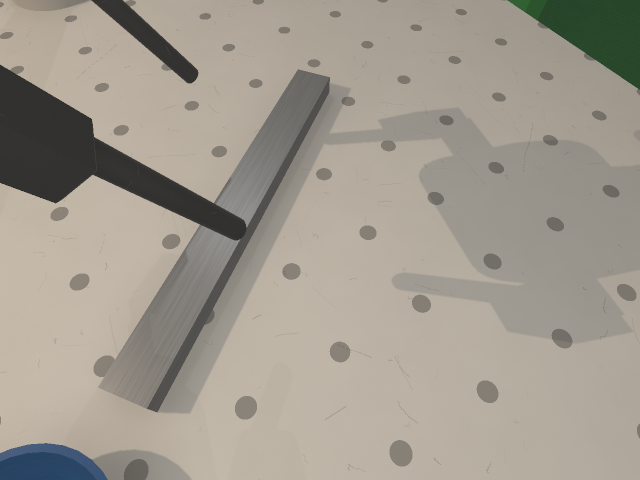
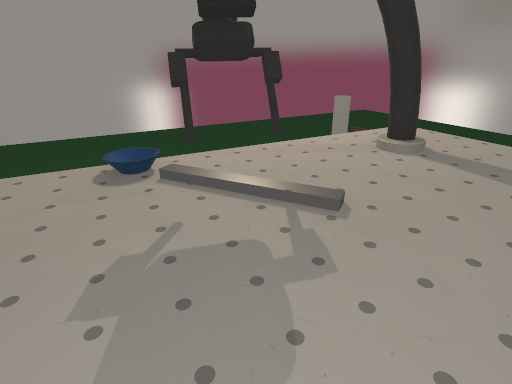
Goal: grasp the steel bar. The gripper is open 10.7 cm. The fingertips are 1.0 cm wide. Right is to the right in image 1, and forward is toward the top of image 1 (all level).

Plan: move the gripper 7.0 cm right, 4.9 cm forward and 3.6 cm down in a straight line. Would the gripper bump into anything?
No
